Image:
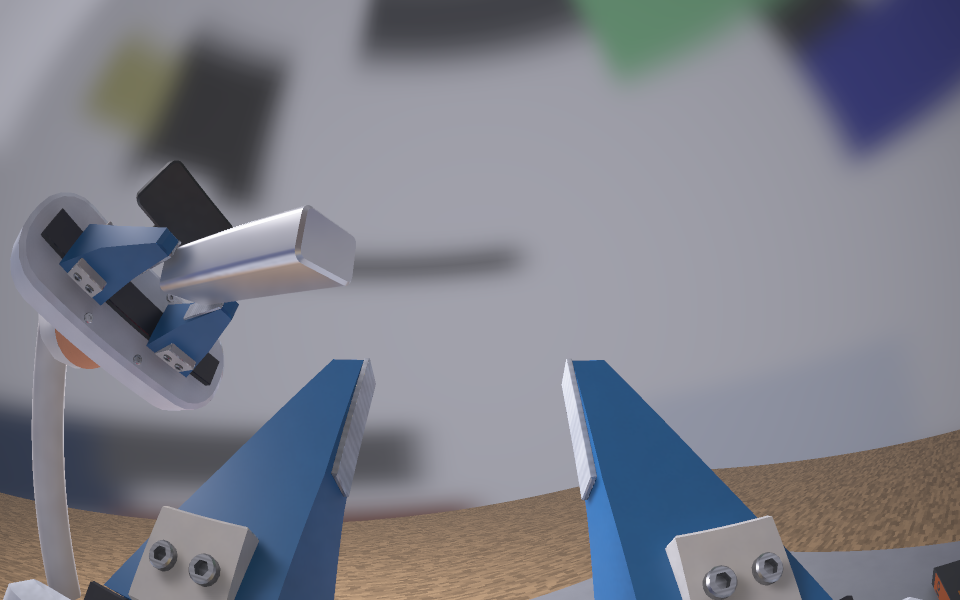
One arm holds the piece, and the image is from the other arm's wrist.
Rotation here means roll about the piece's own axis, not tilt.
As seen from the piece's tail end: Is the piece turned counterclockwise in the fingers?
No
